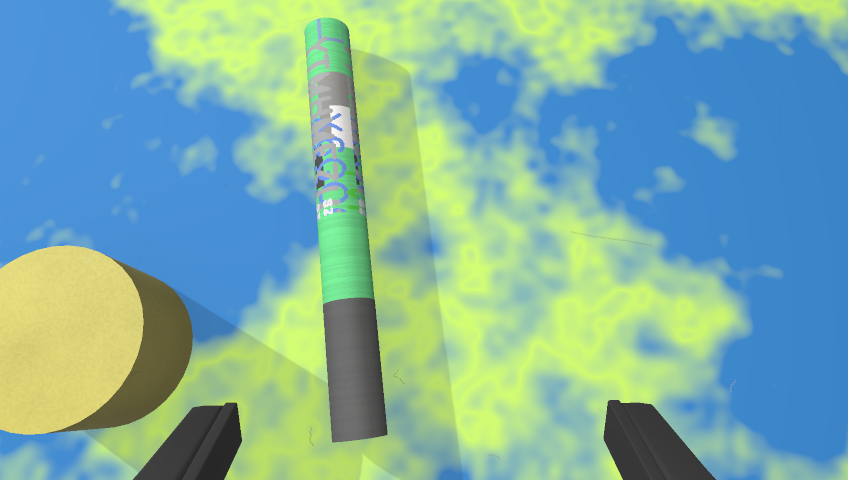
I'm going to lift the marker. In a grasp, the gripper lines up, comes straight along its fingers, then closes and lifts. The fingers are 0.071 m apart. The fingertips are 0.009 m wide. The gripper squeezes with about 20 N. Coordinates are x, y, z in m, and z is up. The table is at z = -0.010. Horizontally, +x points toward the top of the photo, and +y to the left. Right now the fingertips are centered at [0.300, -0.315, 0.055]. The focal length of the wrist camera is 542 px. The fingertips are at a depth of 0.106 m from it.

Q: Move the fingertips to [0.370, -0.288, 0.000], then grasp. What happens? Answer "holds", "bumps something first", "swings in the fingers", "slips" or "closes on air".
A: holds

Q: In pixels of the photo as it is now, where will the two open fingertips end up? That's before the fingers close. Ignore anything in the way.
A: [231, 190] and [448, 189]

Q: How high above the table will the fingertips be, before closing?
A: 0.010 m
